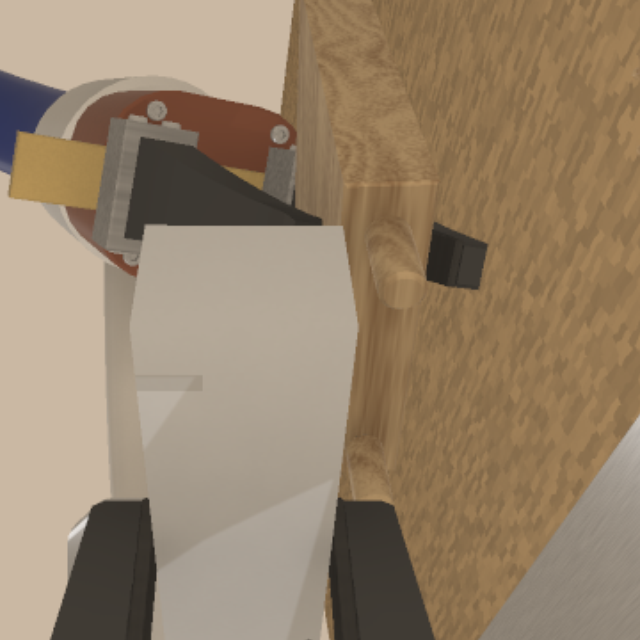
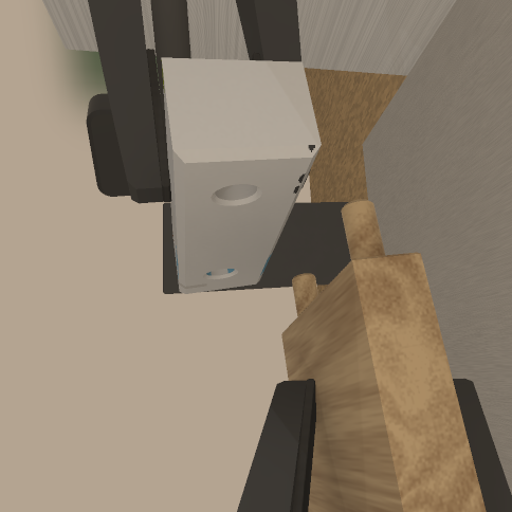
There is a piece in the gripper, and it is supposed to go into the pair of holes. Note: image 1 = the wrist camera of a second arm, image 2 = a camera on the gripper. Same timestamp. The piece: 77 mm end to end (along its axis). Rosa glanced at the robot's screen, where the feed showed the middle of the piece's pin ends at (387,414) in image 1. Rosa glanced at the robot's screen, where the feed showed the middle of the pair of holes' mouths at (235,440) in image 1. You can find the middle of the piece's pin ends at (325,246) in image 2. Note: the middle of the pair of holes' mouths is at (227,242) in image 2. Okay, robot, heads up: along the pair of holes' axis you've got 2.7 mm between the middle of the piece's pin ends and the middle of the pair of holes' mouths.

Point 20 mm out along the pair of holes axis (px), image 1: (236,331)
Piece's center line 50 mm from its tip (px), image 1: (341,196)
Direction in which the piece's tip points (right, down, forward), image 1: [0.04, 0.61, -0.79]
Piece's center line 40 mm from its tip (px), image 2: (363,446)
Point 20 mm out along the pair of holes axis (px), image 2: (243,343)
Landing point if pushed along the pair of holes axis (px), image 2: (322,235)
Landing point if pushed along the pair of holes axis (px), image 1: (390,431)

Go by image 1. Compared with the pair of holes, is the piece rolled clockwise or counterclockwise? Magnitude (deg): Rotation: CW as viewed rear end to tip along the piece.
Clockwise, 1°

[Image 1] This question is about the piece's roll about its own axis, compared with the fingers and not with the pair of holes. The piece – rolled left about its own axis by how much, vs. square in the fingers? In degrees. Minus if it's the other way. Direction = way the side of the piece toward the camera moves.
21

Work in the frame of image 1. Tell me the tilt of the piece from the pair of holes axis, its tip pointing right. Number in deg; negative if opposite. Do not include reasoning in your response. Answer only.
2

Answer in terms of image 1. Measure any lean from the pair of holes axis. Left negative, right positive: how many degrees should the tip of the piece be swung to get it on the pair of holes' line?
-2°

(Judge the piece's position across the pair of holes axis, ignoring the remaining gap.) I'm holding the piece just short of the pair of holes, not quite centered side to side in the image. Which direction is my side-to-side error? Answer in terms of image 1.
Rightward.

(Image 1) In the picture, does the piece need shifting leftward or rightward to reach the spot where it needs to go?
It needs shifting leftward.
